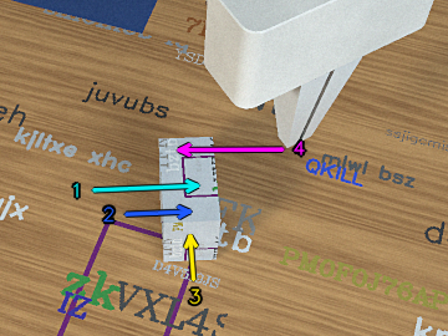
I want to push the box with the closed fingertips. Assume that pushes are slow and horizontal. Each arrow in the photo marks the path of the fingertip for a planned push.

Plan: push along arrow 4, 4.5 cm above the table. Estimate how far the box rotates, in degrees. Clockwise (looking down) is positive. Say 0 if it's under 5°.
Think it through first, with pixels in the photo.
The push goes from (282, 149) to (179, 150).
In the photo, it goes mostly left.
The center of mass is at (187, 199). Projected to the push's height, it's at (188, 186).
The push's line passes above the center of mass.
Pushing left, above the center of mass, turns it counterclockwise.
Answer: -40
